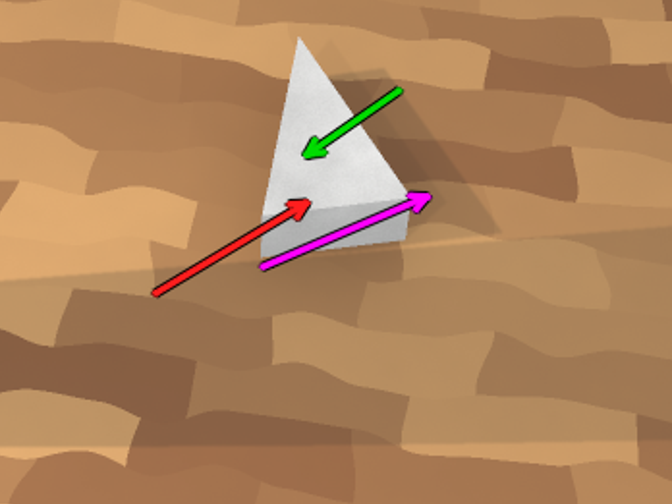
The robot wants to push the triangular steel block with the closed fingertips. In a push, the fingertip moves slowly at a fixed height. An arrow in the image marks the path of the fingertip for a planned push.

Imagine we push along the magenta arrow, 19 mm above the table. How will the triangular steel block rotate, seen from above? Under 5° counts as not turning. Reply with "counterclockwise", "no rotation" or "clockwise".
counterclockwise
